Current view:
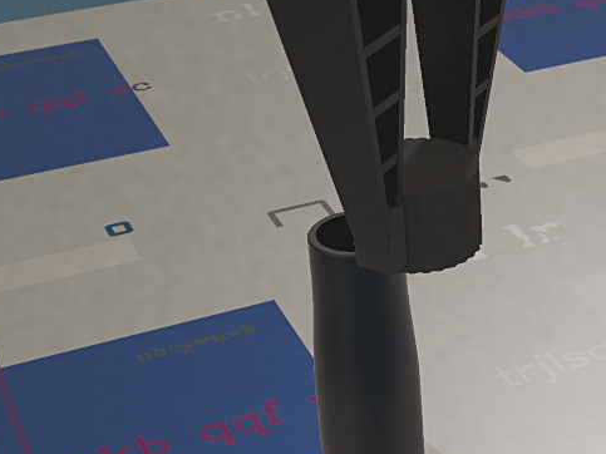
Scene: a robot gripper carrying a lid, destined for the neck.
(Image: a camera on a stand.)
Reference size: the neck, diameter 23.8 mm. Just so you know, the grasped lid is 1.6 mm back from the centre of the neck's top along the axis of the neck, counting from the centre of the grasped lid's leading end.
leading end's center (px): (419, 242)
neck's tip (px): (355, 232)
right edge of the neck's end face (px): (401, 229)
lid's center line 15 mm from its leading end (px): (415, 186)
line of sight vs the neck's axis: 61°
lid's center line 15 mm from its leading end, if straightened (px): (416, 187)
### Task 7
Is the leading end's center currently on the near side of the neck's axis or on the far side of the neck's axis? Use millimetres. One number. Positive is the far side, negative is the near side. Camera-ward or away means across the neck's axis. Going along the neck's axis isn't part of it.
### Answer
-9.8
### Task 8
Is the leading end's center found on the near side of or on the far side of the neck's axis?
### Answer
near side
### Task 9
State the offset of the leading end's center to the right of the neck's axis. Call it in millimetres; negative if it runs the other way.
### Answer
+15.5
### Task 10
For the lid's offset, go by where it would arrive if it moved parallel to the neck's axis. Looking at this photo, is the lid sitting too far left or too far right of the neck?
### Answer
It's sitting too far right.
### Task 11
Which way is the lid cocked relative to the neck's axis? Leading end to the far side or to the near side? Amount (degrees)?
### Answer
0°
